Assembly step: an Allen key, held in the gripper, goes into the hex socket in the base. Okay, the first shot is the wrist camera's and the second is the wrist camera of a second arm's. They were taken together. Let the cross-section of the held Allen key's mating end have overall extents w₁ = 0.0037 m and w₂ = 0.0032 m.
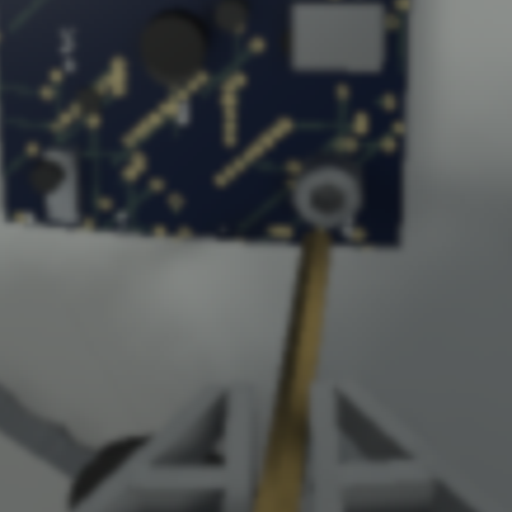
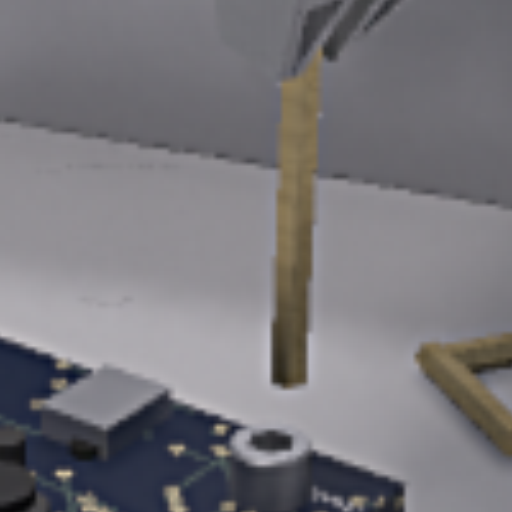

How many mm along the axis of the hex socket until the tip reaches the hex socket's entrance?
7.3 mm
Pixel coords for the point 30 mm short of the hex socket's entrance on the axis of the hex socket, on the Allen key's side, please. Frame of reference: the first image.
(310, 334)
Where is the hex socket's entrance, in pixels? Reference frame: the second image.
(271, 441)
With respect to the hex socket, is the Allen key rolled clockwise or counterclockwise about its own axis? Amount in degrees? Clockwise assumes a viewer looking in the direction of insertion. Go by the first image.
Unclear from this view: somewhere between 13° clockwise and 22° counterclockwise. I'd look again from closer, or from another side.
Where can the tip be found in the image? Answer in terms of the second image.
(288, 381)
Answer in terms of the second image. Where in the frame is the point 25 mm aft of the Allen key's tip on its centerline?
(299, 125)
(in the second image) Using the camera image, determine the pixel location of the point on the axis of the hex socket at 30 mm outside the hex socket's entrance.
(282, 140)
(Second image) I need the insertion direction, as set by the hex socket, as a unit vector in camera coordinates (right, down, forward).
[-0.07, 0.89, 0.45]
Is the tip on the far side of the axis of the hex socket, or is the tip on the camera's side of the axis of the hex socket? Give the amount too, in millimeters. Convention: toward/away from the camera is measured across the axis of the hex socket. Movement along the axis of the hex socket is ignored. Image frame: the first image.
far side, 2.1 mm
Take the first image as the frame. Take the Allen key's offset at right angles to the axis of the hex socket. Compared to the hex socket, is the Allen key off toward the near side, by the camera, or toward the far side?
Toward the far side, 2.1 mm.
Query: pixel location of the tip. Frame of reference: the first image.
(317, 242)
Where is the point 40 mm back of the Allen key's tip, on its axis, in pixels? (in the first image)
(285, 461)
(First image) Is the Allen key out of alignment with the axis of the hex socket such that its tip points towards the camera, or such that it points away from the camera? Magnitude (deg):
0°
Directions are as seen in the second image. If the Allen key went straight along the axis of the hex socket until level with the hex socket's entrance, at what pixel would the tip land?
(285, 451)
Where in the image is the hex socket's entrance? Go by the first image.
(327, 199)
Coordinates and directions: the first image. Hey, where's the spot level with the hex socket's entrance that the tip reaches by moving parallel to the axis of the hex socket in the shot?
(321, 214)
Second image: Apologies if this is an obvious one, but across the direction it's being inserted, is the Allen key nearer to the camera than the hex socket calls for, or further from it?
nearer
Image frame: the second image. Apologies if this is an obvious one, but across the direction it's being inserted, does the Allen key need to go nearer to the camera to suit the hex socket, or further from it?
further
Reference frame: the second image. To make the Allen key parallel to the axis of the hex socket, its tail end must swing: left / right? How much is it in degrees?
0°
